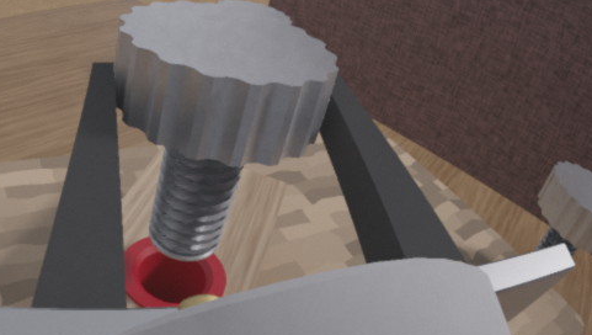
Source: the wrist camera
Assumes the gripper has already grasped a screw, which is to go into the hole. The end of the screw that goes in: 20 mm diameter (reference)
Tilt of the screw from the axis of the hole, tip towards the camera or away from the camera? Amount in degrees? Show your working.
If it were straight, the screw would be seen about 47° from end-on
It's seen about 48° from end-on
Its rear end leans 48 - 47 = 1° away from the camera, so its tip points towards the camera
Answer: Towards, 1°

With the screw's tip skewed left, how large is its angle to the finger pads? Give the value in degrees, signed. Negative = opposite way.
5

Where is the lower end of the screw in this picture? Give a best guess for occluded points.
[183, 236]

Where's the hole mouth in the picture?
[173, 272]

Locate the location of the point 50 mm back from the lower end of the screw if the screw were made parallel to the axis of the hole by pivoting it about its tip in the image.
[225, 69]

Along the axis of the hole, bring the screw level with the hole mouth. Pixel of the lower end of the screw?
[172, 275]
